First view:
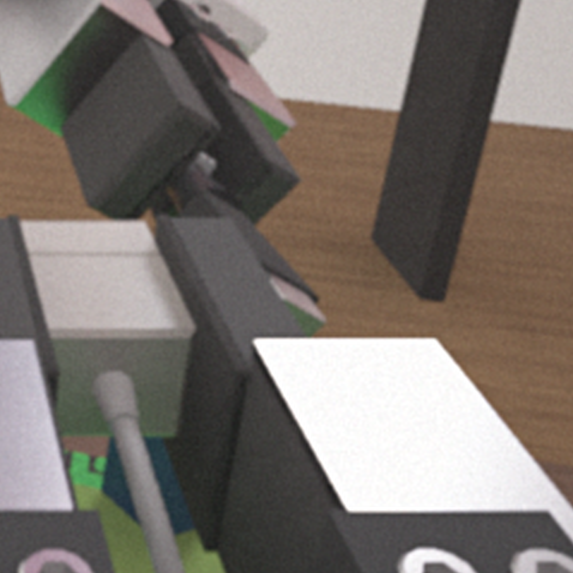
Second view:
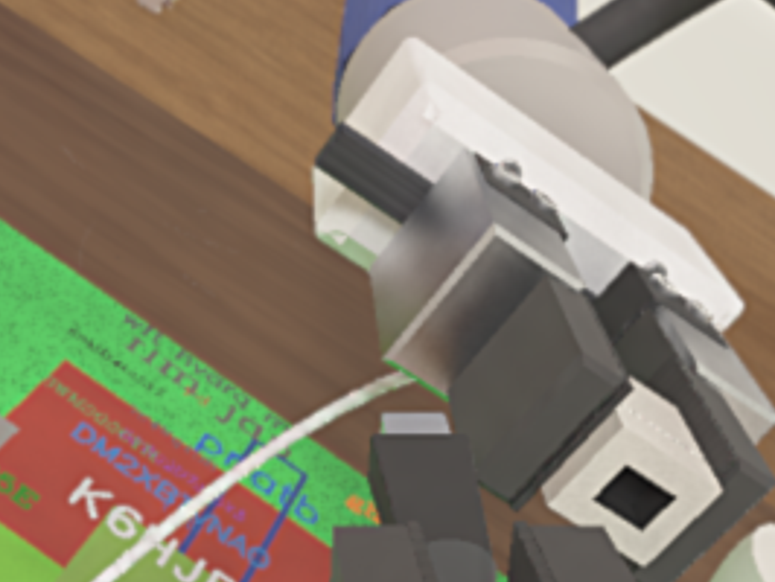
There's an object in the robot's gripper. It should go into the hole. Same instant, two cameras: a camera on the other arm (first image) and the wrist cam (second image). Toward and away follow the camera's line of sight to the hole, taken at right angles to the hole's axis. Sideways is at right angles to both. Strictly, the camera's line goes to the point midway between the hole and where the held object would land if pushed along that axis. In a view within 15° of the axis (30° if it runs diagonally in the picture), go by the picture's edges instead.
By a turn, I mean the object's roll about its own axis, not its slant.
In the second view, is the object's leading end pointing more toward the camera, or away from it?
away

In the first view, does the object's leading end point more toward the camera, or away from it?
toward
